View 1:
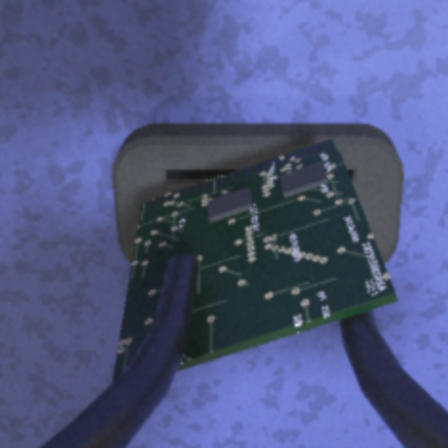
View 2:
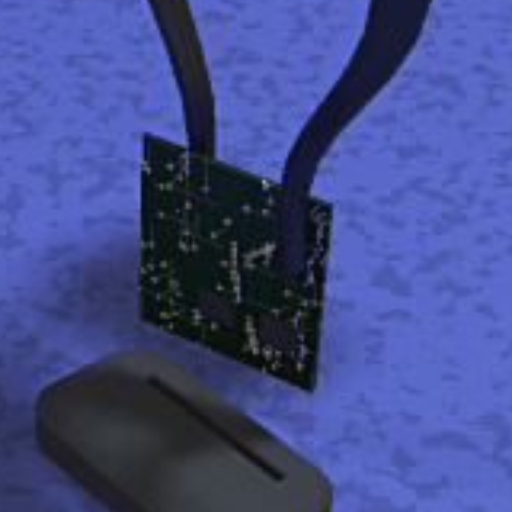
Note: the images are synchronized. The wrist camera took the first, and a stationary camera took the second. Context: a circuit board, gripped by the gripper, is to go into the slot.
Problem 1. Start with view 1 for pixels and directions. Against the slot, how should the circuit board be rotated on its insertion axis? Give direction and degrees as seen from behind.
Clockwise 19°
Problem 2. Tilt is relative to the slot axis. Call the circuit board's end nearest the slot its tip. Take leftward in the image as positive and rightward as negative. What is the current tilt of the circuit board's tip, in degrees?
5°
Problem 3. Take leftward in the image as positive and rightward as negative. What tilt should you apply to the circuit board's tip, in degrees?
-5°
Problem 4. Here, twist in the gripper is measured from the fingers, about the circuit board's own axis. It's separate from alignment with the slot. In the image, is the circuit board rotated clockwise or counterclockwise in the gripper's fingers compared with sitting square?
counterclockwise
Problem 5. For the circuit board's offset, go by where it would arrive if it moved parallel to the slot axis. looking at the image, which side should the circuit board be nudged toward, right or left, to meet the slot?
right
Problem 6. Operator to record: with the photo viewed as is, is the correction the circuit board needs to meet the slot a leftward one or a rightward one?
Rightward
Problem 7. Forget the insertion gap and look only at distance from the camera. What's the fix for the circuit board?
Move it away from the camera.
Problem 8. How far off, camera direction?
6.2 mm too close to the camera.
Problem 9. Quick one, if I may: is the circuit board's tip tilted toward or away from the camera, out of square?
Toward
